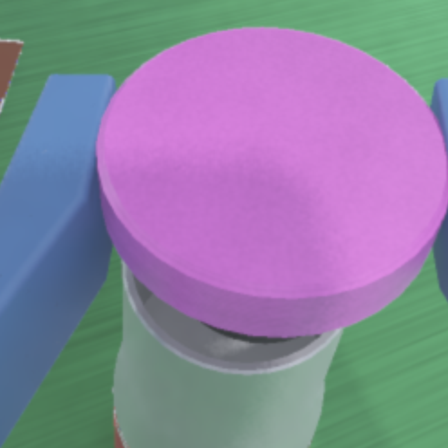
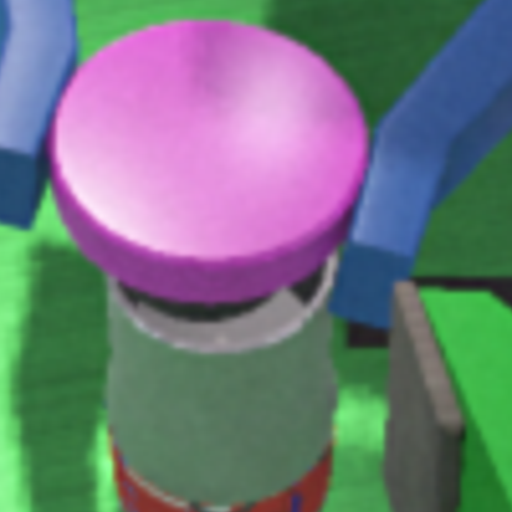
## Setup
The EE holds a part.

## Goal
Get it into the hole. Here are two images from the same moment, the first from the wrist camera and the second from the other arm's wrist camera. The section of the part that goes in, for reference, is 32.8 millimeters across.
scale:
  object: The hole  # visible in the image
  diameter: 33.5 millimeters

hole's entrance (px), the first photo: (240, 260)
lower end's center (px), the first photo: (259, 259)
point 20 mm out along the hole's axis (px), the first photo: (255, 178)
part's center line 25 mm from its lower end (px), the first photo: (273, 152)
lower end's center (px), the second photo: (202, 247)
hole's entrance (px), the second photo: (219, 253)
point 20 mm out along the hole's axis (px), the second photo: (219, 173)
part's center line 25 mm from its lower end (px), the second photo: (207, 146)
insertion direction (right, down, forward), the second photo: [0.04, 0.63, 0.77]
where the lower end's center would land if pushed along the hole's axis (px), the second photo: (202, 250)
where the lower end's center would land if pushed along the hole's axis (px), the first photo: (258, 261)
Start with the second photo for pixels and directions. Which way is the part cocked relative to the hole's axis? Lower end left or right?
left
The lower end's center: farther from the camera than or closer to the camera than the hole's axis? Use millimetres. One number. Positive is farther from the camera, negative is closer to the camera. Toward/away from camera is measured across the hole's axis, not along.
0.7
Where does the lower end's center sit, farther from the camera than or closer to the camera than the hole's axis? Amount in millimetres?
farther, 0.7 mm
